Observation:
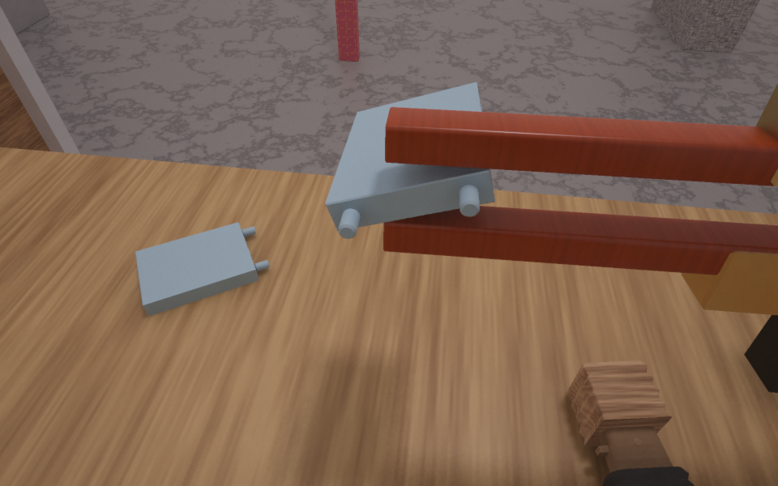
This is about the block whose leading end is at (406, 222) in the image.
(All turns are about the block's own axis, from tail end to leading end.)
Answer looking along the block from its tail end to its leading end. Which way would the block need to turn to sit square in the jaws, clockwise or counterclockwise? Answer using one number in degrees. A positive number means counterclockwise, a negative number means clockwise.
+17.6
